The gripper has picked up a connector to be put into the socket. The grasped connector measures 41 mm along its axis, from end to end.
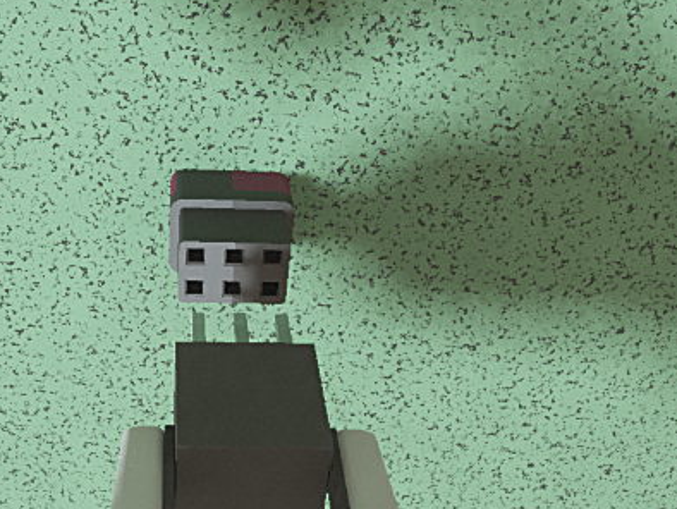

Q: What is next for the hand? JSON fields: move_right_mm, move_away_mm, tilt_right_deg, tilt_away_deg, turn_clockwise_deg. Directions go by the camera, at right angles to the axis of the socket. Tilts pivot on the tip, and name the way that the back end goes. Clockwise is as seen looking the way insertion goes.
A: {"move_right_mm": 0.0, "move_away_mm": -0.5, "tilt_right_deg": 0, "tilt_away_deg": 0, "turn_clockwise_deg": 0}
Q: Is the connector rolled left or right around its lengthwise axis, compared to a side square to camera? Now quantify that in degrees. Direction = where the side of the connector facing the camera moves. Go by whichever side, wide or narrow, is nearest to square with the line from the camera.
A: 7° right
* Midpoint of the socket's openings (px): (233, 273)
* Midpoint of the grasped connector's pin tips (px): (238, 334)
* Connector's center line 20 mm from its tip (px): (244, 402)
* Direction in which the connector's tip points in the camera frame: [-0.05, -0.56, 0.83]
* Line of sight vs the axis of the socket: 34°
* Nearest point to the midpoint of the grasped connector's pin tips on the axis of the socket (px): (238, 333)
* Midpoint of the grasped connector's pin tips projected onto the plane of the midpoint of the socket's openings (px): (233, 275)
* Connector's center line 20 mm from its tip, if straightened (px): (243, 402)
